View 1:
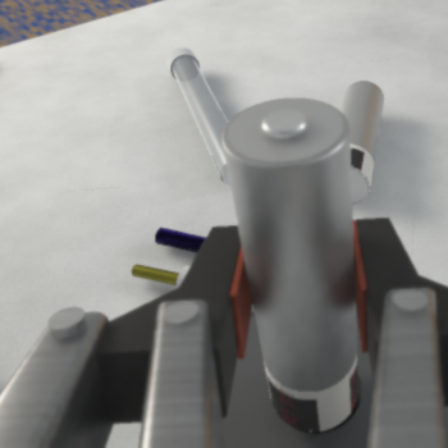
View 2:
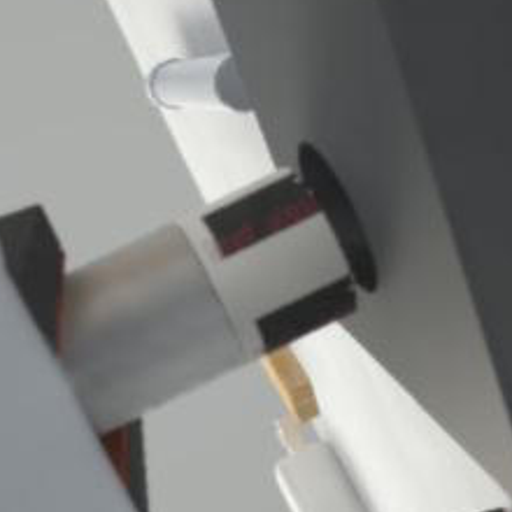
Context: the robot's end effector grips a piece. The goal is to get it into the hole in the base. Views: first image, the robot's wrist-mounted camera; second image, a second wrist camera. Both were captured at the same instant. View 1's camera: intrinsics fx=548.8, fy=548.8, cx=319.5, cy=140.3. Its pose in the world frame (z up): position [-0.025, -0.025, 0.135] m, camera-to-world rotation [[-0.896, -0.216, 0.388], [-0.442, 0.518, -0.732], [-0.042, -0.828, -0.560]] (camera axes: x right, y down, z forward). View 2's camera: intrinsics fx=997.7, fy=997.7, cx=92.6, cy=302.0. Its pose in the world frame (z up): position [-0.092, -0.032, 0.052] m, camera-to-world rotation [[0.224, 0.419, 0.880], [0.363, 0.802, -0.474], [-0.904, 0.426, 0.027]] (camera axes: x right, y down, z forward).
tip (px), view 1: [314, 389]
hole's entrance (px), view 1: [317, 389]
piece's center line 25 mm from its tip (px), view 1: [305, 310]
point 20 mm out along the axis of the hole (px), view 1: [312, 329]
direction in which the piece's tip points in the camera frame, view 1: [0.06, 0.83, 0.56]
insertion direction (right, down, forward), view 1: [0.04, 0.83, 0.56]
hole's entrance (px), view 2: [336, 217]
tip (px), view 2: [320, 238]
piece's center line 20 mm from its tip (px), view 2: [161, 316]
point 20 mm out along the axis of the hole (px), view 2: [177, 292]
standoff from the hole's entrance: 2.8 mm
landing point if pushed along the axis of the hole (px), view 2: [343, 228]
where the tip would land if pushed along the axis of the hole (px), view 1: [315, 396]

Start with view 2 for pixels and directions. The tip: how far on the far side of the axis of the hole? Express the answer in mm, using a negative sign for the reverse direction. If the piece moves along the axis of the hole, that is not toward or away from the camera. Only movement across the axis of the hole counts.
-1.1

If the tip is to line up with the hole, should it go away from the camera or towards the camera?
away

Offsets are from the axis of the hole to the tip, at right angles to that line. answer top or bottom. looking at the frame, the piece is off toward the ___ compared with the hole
bottom

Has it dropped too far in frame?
Yes

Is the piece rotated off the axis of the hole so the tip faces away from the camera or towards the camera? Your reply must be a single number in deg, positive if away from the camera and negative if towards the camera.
-1

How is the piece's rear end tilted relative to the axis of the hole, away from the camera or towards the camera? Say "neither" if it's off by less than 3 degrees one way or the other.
neither
